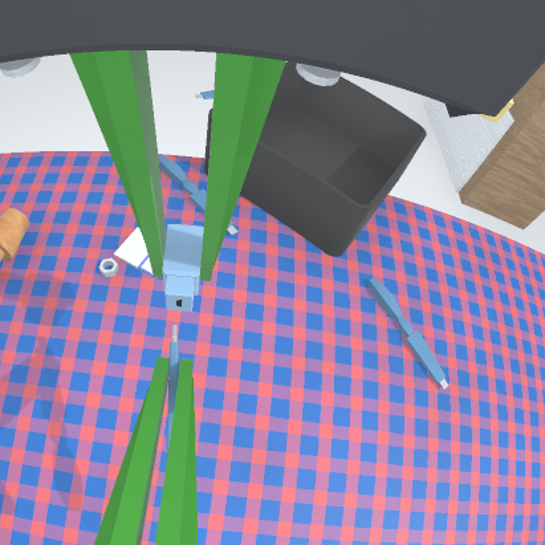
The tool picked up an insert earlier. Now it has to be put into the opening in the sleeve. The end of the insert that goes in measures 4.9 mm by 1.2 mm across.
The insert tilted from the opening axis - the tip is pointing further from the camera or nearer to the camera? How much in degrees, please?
19° nearer

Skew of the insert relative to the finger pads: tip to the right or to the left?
left

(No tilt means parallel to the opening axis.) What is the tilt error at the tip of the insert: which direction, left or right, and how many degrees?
Left, 5°

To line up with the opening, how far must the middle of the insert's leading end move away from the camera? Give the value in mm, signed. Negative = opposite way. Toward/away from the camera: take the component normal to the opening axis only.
-3

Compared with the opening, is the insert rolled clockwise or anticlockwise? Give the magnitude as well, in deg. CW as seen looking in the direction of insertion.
Unclear from this view: probably between 27° clockwise and 13° anticlockwise. I'd look again from closer, or from another side.
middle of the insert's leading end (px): [174, 324]
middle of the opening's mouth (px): [179, 303]
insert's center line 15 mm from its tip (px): [174, 372]
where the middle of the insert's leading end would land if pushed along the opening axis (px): [176, 306]
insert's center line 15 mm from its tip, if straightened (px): [170, 370]
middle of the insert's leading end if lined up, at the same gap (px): [177, 322]
